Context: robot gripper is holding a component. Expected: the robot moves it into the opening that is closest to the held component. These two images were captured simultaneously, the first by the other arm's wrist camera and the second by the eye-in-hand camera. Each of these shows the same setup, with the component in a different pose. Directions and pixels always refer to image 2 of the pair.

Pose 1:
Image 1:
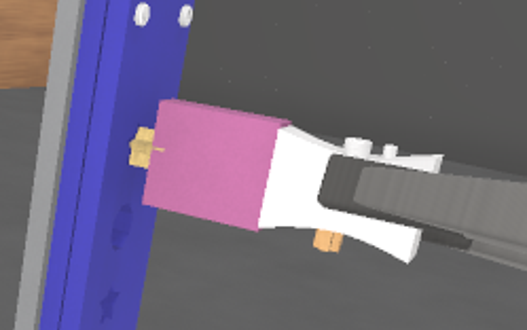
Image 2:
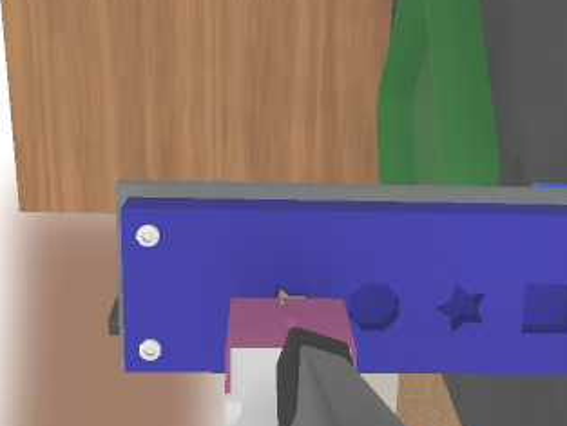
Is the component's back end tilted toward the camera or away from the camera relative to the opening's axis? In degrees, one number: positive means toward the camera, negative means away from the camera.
0
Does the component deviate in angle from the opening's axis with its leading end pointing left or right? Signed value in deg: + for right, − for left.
0
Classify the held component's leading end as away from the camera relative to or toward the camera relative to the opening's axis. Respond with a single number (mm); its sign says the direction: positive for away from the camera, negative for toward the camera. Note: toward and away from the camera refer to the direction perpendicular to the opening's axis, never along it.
0.0
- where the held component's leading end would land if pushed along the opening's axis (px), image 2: x=286, y=306
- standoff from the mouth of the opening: 0.2 mm

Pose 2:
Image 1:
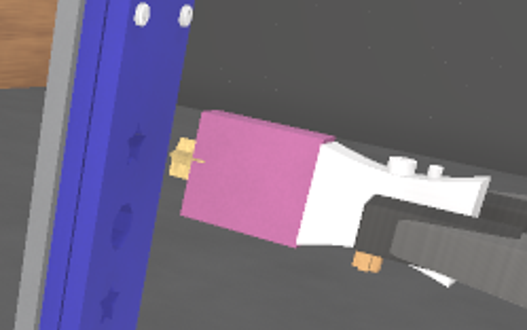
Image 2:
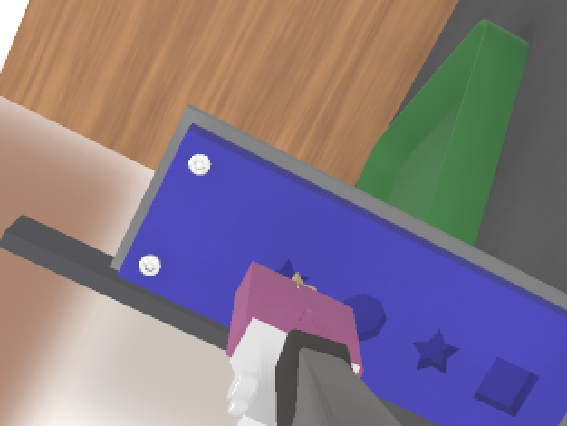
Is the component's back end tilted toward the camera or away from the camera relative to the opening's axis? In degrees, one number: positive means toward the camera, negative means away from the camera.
-4
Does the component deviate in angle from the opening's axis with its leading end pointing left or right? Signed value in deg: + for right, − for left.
1
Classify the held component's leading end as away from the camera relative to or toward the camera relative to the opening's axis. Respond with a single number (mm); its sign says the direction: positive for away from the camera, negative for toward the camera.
-1.2
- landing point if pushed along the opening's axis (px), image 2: x=293, y=276
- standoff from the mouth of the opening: 9.4 mm
